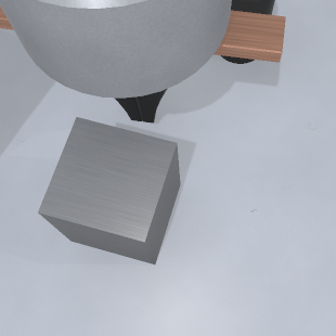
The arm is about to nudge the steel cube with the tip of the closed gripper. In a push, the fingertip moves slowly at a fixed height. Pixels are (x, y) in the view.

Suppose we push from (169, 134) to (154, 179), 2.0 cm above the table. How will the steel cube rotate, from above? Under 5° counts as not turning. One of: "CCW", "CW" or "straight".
CW
